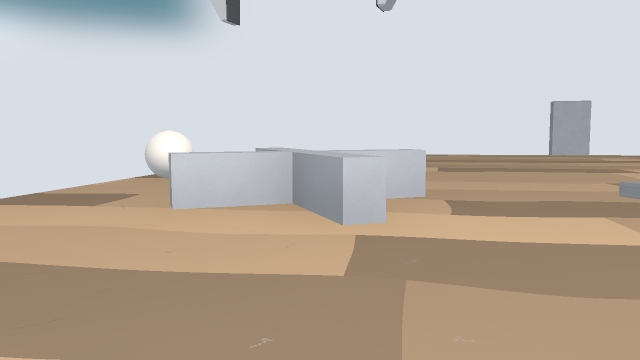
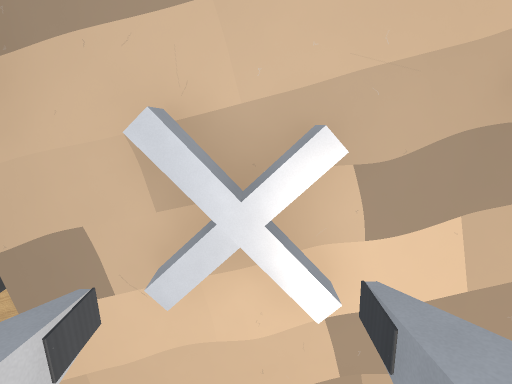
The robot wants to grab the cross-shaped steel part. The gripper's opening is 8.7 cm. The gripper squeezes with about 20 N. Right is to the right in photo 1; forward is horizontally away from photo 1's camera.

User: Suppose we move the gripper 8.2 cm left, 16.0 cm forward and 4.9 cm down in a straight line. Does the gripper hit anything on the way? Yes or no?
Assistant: No
